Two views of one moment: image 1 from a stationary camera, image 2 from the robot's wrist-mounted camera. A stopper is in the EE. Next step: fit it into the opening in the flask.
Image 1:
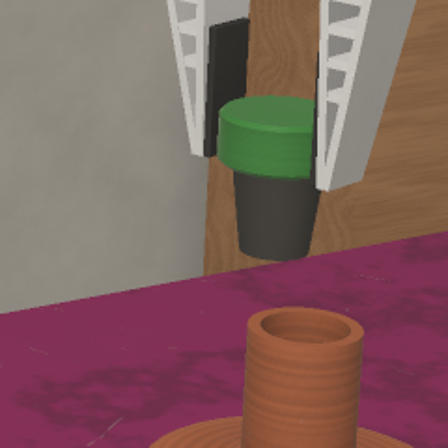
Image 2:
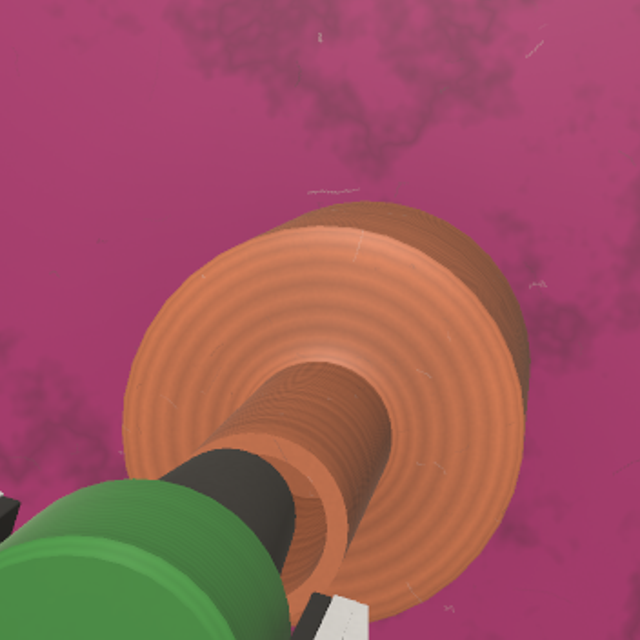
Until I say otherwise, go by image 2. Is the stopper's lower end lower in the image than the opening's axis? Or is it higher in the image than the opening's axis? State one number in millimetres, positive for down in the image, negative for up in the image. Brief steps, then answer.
Tip at (227, 517), opening at (252, 528)
Gap along the axis ≈ 21.2 mm
Pushed straight in, it lands at (285, 442)
Its miss has a component of 86.4 px up in the image
Scale that way ≈ 7.41 px/mm
Offset = 86.4 / 7.41 = 11.7 mm
Answer: -11.7
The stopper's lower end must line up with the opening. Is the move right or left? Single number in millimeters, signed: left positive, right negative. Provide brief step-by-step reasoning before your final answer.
Tip at (227, 517), opening at (252, 528)
Gap along the axis ≈ 21.2 mm
Pushed straight in, it lands at (285, 442)
Its miss has a component of 33.2 px right
Scale that way ≈ 7.41 px/mm
Offset = 33.2 / 7.41 = 4.5 mm
Answer: 4.5
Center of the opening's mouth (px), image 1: (305, 327)
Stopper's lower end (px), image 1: (273, 249)
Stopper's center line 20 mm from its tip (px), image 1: (278, 164)
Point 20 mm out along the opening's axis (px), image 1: (310, 243)
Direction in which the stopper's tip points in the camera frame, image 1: [0.00, 0.97, 0.25]
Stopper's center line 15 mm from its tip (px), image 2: (167, 593)
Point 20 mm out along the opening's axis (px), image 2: (191, 615)
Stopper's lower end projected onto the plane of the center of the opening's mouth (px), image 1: (268, 339)
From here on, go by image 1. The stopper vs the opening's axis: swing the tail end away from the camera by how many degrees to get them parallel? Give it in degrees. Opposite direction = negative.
0
